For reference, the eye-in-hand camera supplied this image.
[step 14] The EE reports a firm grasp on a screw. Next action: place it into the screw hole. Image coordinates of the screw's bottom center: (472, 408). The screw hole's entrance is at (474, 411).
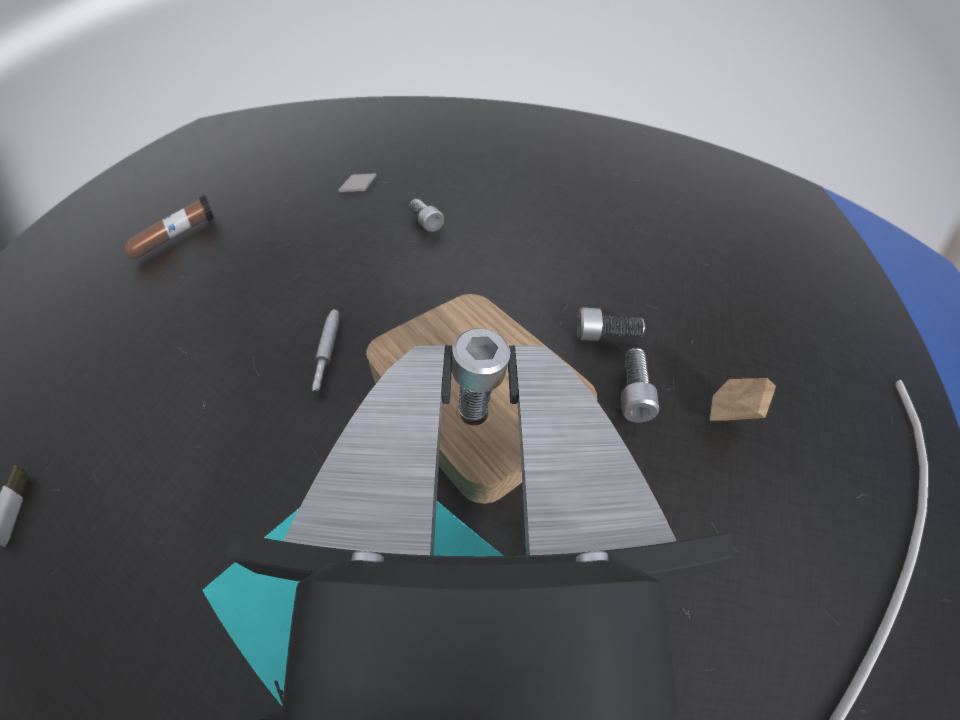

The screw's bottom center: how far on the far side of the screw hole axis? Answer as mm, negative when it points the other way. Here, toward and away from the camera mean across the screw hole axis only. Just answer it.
-5

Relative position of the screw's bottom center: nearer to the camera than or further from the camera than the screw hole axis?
Nearer

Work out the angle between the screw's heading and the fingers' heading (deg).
85

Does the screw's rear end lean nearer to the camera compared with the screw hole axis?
Yes

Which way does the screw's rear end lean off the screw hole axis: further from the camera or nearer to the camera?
Nearer

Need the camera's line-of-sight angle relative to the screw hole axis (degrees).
35

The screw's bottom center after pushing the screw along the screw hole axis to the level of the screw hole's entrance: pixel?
(473, 423)

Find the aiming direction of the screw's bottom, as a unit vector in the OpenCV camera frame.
[-0.09, 0.60, 0.80]

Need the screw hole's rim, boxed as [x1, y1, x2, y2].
[459, 399, 488, 423]

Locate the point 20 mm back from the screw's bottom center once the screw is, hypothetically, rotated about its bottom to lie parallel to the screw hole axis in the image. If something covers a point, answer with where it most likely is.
(471, 368)

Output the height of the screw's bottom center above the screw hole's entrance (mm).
9

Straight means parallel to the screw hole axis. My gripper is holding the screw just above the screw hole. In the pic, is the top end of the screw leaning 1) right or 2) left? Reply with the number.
1

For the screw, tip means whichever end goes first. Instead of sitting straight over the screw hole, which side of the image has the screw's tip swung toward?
Left
